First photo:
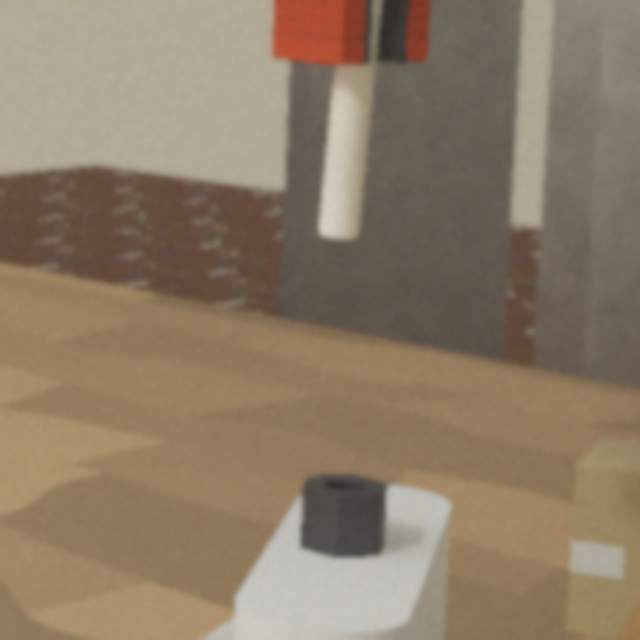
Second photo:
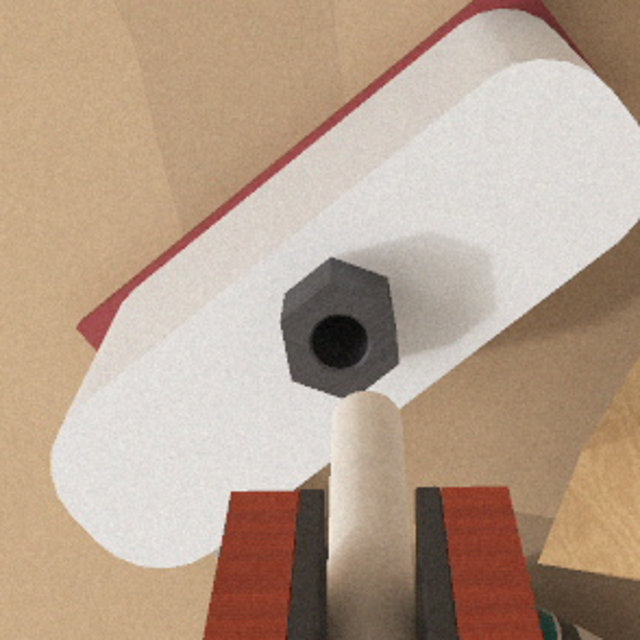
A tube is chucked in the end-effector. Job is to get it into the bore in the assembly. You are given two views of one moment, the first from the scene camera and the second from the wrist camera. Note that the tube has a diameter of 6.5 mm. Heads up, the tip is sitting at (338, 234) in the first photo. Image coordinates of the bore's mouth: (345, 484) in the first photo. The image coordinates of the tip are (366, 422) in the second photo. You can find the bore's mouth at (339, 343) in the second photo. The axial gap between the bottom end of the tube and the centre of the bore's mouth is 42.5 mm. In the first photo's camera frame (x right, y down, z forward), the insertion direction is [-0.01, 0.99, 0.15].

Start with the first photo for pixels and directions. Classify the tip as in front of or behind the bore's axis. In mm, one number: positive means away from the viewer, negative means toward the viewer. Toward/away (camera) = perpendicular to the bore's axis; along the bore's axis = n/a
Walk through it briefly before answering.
The first photo: tip at (338, 234), bore at (345, 484)
The second photo: tip at (366, 422), bore at (339, 343)
Let g be the gap along the axis, d the offset away from the first photo's camera, and s the offset to the right in the first photo
s ≈ -3.0 mm
In the first photo it looks 43.0 mm out along the axis: 0.97 g + 0.25 d = 43.0
In the second photo it looks 7.3 mm out along the axis: 0.34 g - 0.71 d + 0.62 s = 7.3
Solving: g = 42.4 mm, d = 7.4 mm
=> 7.4
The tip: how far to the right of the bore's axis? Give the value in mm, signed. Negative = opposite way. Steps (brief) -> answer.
Tip at (338, 234), bore at (345, 484)
Gap along the axis ≈ 42.5 mm
Pushed straight in, it lands at (328, 472)
Its miss has a component of 17.6 px to the left
Scale that way ≈ 5.91 px/mm
Offset = 17.6 / 5.91 = 3.0 mm
=> -3.0
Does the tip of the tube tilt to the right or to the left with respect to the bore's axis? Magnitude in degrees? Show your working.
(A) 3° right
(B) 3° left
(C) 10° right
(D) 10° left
Tip at (338, 234)
20 mm back along its center line: (349, 120)
If it were straight, that would be at (343, 119)
The difference has a component of 6.4 px to the right
At about 6.0 px/mm, that's 6.4 / 6.0 = 1.1 mm
Its back end leans asin(1.1 / 20) = 3° that way, so its tip points to the left
=> B
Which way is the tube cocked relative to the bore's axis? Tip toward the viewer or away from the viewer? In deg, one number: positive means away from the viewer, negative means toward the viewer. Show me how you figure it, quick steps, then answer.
If it were straight, the tube would be seen about 81° from end-on
It's seen about 79° from end-on
Its back end leans 81 - 79 = 2° toward the viewer, so its tip points away from the viewer
=> 2
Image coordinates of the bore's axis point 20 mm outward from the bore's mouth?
(350, 371)
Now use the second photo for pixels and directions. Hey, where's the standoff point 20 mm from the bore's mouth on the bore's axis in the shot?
(337, 405)
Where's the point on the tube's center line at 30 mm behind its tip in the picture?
(371, 609)
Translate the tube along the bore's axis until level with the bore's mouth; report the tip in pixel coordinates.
(364, 284)
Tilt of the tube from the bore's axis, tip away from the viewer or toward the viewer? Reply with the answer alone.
Toward
